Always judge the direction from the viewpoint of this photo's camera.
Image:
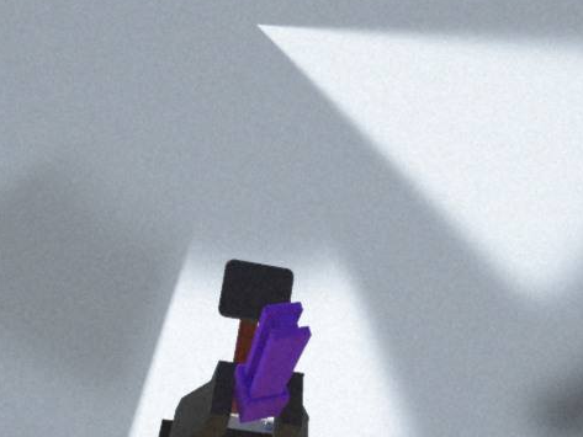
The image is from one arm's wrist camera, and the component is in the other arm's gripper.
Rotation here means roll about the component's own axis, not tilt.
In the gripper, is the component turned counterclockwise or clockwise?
Counterclockwise
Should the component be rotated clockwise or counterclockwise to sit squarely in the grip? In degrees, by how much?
Clockwise, 19.4 degrees
